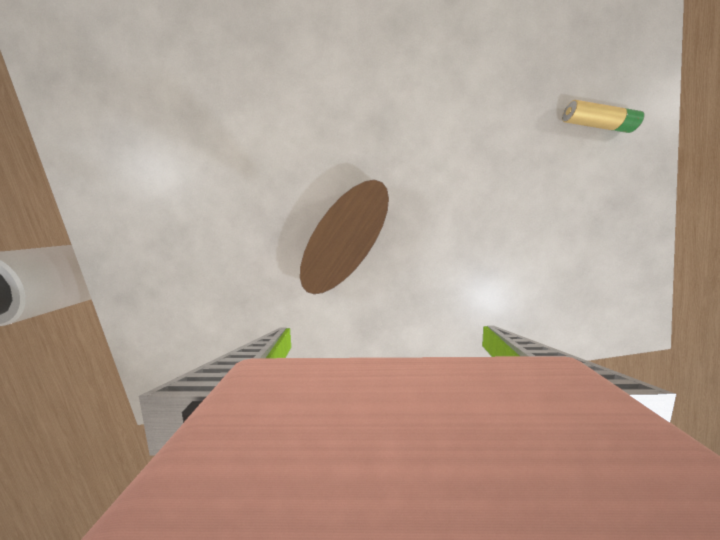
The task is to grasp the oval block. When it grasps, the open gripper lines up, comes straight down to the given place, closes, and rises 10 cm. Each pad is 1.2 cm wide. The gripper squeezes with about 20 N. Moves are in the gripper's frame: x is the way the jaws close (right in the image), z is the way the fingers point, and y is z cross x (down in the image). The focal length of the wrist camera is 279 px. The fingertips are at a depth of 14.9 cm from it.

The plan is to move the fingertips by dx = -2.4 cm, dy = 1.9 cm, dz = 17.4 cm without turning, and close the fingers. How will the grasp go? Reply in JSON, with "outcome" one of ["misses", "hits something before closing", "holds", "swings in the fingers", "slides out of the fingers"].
{"outcome": "hits something before closing"}

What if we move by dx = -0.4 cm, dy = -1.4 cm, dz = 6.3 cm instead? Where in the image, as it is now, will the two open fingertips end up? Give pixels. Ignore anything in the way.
(306, 284) and (443, 282)

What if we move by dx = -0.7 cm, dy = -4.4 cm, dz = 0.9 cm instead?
(277, 253) and (467, 250)
